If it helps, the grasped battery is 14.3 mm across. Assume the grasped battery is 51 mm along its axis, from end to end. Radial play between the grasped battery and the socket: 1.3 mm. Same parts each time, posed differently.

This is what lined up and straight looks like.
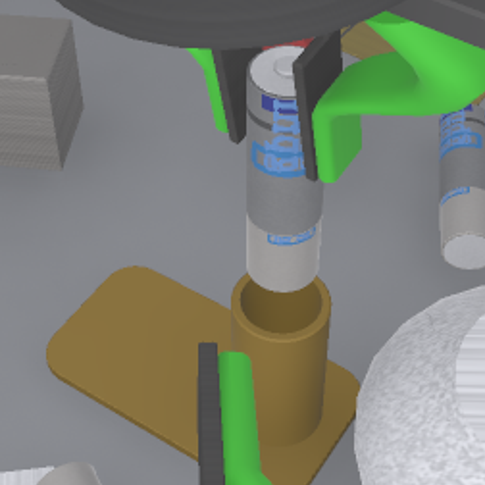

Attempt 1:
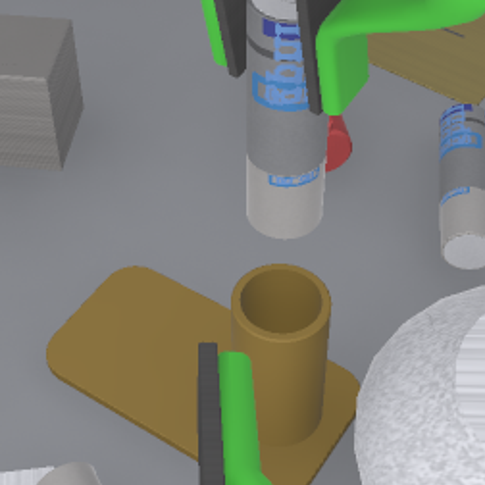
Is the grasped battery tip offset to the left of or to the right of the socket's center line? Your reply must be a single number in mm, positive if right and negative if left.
0.0
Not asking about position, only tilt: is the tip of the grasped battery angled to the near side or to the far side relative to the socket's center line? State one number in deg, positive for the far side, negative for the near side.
0
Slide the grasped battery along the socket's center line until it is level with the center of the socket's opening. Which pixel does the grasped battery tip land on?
[281, 300]

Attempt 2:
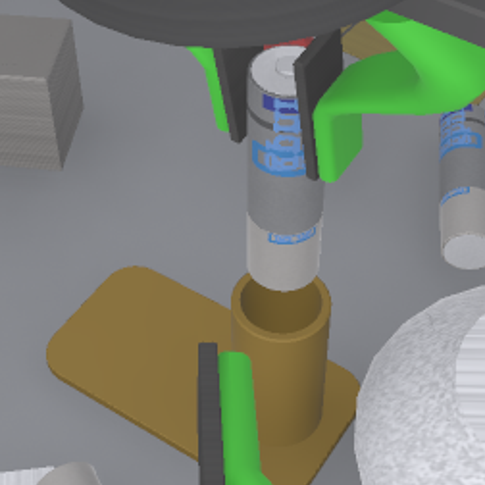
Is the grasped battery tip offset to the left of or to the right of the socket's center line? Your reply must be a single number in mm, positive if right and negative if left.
+0.1
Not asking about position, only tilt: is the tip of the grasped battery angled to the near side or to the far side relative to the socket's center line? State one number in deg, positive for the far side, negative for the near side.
0
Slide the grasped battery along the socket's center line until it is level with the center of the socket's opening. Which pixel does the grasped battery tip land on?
[281, 299]

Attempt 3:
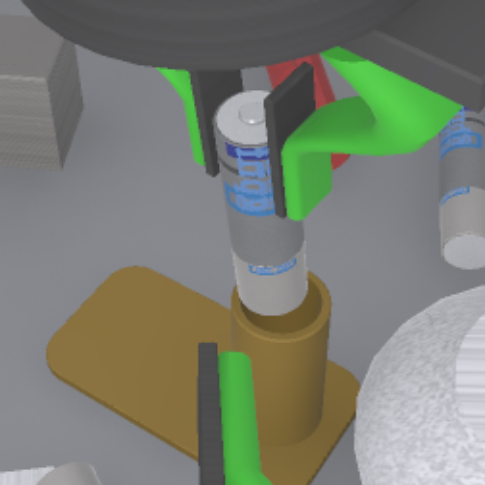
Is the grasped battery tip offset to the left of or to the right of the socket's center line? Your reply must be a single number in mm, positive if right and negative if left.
-1.7
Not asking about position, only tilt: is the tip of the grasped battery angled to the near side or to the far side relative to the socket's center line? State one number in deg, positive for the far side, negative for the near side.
+3
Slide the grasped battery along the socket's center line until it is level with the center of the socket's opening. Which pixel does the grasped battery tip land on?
[272, 295]

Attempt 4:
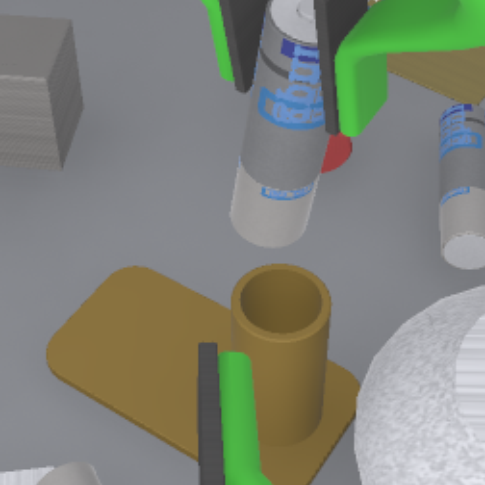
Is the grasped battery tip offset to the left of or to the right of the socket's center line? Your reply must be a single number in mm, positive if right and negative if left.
-2.9
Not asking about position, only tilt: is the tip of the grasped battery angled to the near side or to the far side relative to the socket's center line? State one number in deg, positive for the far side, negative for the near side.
+4
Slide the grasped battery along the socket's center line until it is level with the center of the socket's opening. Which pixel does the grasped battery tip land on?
[266, 312]

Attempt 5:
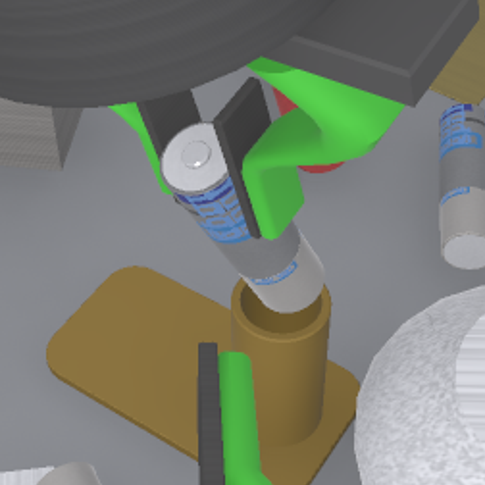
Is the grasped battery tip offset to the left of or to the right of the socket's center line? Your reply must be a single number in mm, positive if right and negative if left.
+1.9
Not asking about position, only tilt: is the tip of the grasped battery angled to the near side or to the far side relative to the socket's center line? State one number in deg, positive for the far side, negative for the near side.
+15
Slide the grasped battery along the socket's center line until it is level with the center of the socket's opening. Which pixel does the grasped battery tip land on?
[290, 302]
